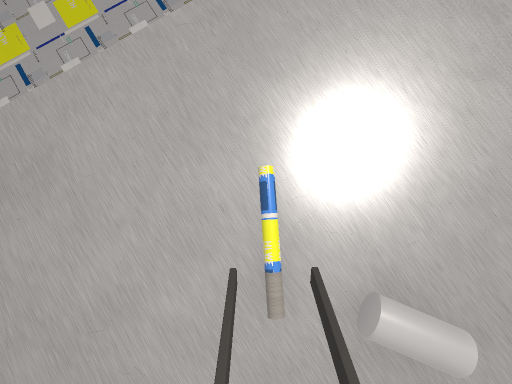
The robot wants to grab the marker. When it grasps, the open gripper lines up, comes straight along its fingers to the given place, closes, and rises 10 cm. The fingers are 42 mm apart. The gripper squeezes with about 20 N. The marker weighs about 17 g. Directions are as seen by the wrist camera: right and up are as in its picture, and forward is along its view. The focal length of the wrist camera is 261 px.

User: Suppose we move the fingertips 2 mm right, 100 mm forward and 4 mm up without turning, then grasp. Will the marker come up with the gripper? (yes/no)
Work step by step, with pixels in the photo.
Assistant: Open fingertips: [247, 237] and [291, 237]
Their height above the table: 9 mm
Way in: clear.
The fingers overlap it by 11 mm from their tips.
Width at the pads: 15 mm
Once gripped, the pads press on it head-on.
Weight: about 17 g
Center of mass: [271, 239]
The pads can hold that.
Answer: yes

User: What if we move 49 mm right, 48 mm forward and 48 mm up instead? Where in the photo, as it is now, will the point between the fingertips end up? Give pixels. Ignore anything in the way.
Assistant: [333, 191]

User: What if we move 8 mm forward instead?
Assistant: [272, 271]
